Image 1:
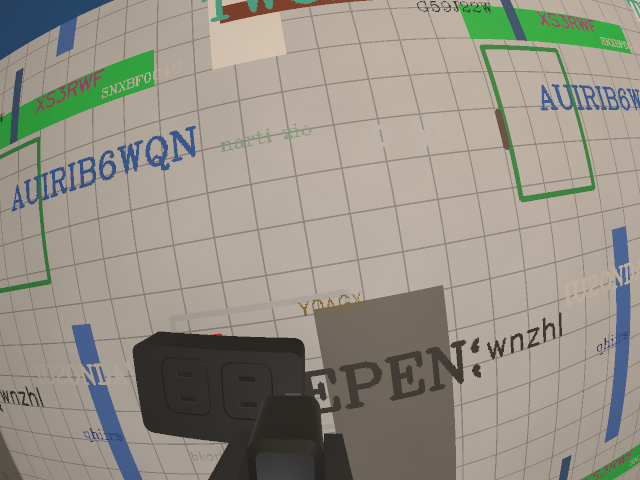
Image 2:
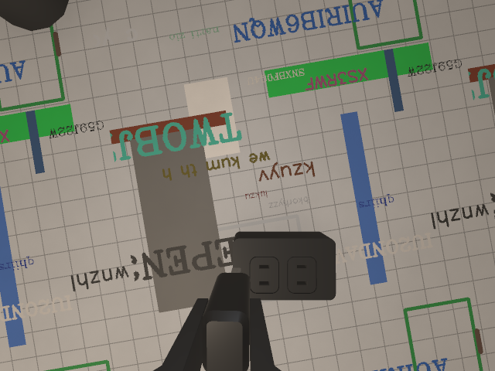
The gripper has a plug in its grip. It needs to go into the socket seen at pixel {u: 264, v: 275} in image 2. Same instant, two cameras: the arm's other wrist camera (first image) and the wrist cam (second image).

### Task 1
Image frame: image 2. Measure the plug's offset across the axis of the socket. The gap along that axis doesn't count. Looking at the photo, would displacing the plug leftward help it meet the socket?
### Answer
No
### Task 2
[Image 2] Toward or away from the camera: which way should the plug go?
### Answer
Away from the camera
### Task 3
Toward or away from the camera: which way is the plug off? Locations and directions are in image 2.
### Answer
Toward the camera
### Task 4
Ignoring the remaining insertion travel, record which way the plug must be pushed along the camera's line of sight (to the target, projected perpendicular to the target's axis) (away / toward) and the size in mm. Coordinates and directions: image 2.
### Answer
Away, 3.4 mm
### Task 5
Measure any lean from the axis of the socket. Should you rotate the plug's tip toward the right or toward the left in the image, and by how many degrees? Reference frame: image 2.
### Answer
Toward the left, 2°
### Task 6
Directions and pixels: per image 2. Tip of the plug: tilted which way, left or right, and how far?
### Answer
2° to the right
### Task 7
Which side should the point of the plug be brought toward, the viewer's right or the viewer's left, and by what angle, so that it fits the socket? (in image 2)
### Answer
The viewer's left, 2°
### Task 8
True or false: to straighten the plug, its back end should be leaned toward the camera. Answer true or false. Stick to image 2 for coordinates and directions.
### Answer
true
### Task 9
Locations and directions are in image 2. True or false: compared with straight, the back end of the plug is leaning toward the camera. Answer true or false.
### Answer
false
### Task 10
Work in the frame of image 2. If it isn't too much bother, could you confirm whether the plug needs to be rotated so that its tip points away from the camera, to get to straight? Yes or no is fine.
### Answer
Yes
